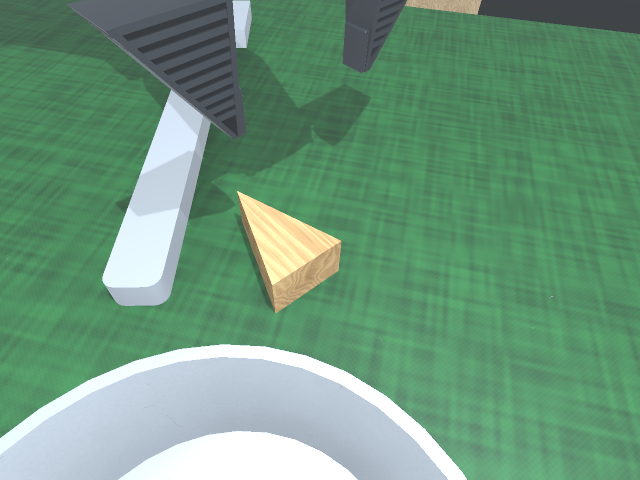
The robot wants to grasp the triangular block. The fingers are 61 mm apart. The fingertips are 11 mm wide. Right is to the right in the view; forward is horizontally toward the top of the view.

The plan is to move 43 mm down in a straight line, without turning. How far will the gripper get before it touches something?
About 35 mm
